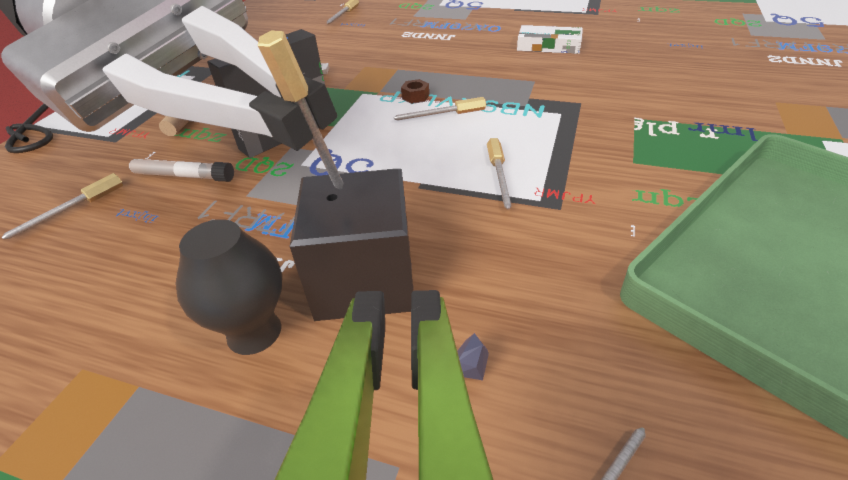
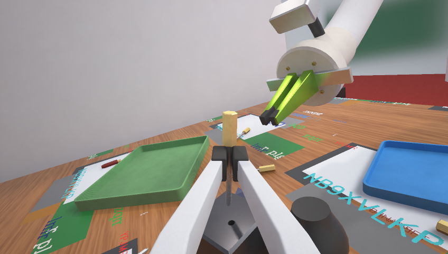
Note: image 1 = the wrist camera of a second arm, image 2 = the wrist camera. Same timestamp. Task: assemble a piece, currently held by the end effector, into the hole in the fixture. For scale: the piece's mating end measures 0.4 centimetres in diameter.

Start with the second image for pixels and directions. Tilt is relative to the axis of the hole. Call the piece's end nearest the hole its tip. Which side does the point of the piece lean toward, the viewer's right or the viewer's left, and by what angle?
The viewer's left, 12°

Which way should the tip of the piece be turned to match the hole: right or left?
Right

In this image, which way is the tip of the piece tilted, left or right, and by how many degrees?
Left, 12 degrees

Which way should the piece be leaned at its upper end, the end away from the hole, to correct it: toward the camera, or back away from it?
Back away from it

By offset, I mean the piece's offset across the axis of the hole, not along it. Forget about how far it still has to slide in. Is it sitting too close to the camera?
No

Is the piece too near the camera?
No
